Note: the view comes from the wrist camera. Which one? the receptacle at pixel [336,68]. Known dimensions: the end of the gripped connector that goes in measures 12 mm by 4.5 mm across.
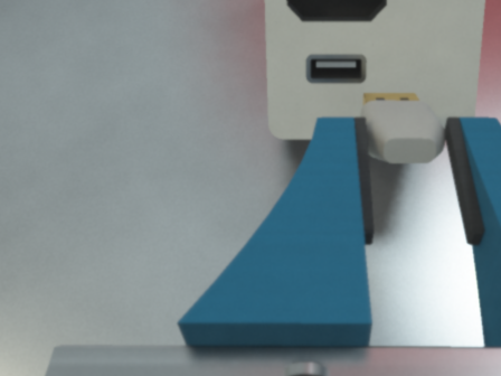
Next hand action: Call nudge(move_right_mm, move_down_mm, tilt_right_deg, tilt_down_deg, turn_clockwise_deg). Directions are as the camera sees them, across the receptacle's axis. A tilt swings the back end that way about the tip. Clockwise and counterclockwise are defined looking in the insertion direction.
nudge(-11.9, -5.5, 0, 0, 0)

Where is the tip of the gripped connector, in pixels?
(389, 102)

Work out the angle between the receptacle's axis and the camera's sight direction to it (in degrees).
12°

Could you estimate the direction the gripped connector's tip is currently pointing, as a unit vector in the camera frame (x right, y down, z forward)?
[0.01, -0.31, 0.95]

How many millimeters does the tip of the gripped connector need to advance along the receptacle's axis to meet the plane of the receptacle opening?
Hard to tell when looking along the axis: roughly 3 to 18 mm. A side view would settle it.

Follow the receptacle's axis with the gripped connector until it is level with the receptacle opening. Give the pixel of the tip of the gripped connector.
(384, 90)

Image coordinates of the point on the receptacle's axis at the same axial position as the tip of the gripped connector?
(337, 78)

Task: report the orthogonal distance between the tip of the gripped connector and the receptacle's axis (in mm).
13.1 mm
